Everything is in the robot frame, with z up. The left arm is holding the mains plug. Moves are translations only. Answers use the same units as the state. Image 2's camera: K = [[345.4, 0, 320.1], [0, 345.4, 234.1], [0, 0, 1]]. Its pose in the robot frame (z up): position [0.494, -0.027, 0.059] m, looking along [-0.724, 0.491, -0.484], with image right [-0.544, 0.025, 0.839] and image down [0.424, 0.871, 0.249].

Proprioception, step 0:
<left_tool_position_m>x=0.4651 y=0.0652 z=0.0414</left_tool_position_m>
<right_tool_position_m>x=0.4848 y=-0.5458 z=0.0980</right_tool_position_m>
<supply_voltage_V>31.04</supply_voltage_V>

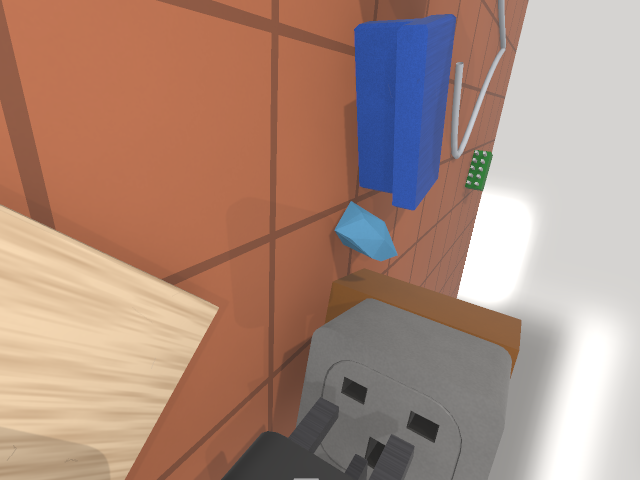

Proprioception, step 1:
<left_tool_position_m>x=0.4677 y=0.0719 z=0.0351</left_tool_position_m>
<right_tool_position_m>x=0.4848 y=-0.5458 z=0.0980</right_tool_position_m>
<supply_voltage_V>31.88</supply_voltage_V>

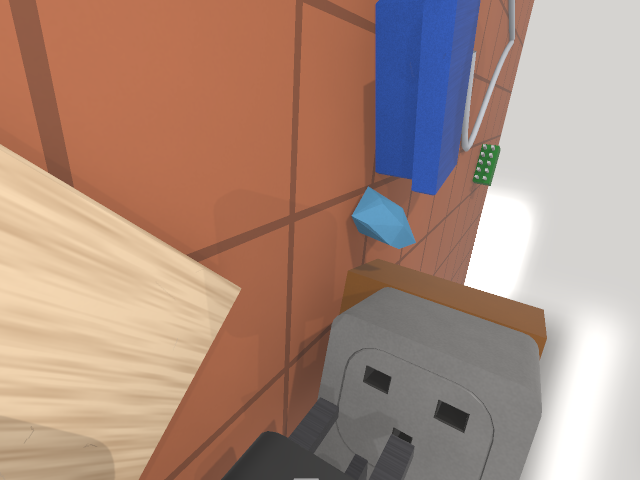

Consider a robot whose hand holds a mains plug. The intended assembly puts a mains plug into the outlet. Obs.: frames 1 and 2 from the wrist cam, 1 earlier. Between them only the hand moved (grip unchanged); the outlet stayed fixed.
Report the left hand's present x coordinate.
0.4677
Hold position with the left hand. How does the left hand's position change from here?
x=0.0000 y=0.0000 z=0.0000
